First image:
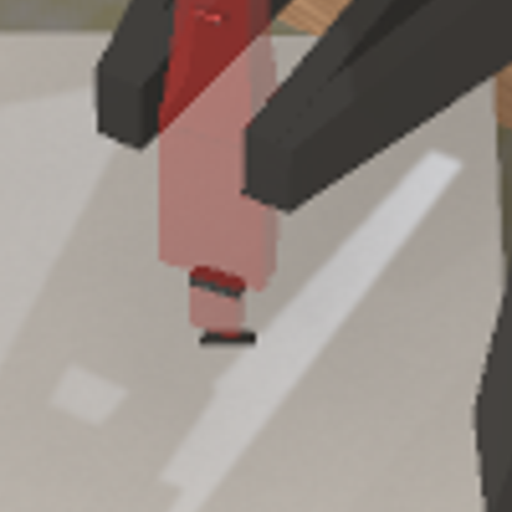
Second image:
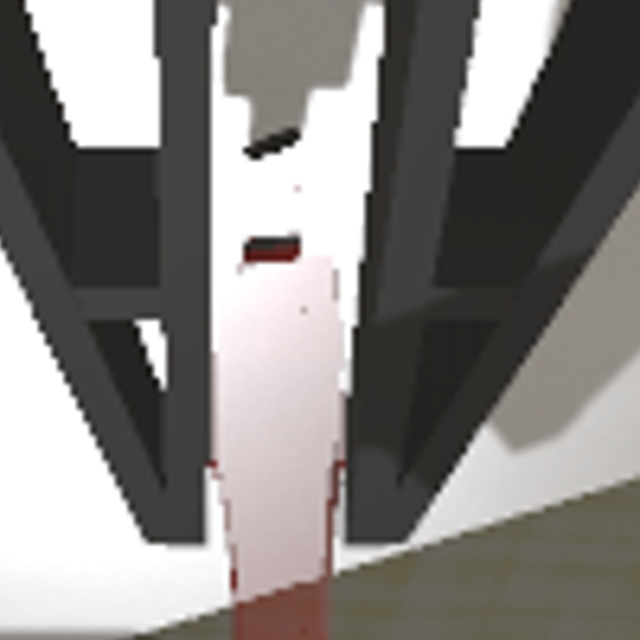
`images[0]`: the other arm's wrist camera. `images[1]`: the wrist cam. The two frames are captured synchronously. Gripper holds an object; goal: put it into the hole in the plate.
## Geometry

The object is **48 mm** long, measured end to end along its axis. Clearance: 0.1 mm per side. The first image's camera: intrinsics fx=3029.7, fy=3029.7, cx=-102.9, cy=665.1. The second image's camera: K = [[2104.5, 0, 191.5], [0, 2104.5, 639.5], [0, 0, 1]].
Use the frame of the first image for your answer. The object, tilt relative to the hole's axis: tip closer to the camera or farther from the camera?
farther

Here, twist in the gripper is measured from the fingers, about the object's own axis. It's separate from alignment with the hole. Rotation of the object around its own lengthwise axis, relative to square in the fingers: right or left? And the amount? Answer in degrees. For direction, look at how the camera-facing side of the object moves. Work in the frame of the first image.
Unclear from this view: somewhere between 7.0° left and 25.0° right. A closer look or another angle would help.

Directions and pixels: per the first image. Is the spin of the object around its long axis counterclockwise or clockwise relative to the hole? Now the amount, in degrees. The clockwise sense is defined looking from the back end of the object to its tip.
Hard to tell from this view: probably between 50.0° clockwise and 18.0° clockwise. I'd look again from closer, or from another side.

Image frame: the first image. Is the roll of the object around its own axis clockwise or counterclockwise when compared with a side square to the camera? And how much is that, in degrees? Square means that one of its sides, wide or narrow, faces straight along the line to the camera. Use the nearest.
Hard to tell from this view: somewhere between 49.0° clockwise and 15.0° clockwise. A closer look or another angle would help.

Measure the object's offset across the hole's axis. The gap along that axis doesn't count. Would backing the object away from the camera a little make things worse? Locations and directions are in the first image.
No

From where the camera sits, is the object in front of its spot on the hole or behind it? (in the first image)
in front
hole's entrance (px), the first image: [228, 338]
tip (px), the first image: [217, 326]
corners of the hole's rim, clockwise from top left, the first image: [201, 330], [255, 331], [255, 346], [200, 344]
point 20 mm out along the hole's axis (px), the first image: [236, 144]
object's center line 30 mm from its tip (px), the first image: [221, 29]
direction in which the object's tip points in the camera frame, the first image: [0.07, 0.60, 0.79]
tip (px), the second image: [271, 192]
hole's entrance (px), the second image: [271, 145]
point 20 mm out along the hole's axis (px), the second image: [277, 378]
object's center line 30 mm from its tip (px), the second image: [280, 574]
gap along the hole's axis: 3 mm
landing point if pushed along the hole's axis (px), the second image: [270, 163]
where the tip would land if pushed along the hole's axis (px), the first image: [216, 351]
